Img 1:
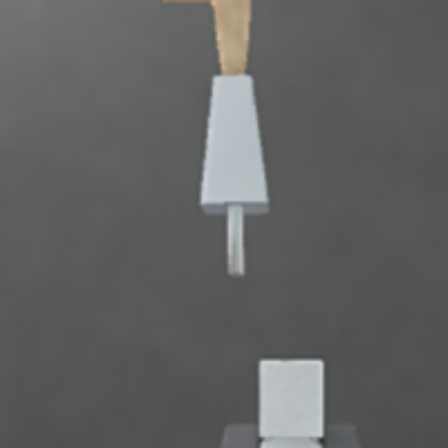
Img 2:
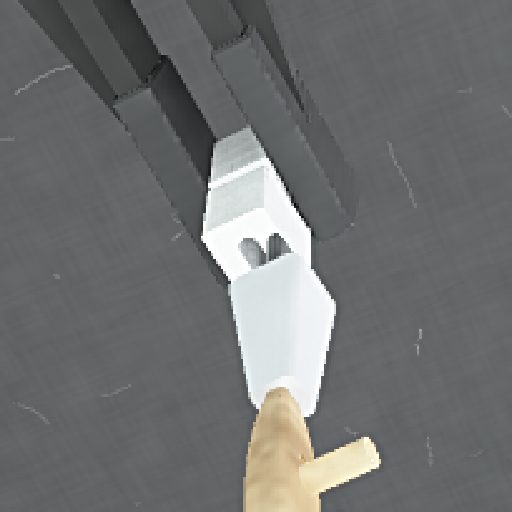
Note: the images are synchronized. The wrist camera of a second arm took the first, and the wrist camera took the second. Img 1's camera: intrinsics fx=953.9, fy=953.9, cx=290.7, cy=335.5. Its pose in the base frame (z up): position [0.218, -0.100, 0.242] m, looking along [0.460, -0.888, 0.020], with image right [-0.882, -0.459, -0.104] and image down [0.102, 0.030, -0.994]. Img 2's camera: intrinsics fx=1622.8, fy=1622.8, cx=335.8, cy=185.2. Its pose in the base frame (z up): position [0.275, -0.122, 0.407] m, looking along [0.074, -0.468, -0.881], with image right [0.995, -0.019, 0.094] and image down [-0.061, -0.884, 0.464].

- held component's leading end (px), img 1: (236, 274)
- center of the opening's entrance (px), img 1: (291, 362)
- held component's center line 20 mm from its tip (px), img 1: (234, 126)
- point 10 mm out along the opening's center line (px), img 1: (291, 291)
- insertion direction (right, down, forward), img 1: [0.00, 1.00, -0.02]
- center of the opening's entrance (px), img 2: (256, 259)
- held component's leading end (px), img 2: (282, 251)
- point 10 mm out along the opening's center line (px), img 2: (252, 307)
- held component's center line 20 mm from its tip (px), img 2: (282, 362)
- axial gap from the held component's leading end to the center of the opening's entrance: 11.8 mm
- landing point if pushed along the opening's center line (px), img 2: (285, 195)
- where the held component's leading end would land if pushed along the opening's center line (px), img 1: (236, 362)
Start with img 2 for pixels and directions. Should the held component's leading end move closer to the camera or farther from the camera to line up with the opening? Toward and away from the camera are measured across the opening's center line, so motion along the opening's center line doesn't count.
farther
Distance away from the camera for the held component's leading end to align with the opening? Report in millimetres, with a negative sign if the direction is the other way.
9.0
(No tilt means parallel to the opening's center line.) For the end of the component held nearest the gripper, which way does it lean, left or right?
right
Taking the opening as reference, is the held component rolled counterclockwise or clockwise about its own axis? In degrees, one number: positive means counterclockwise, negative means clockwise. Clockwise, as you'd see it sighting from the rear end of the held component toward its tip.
0
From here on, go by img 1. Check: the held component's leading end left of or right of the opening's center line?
left
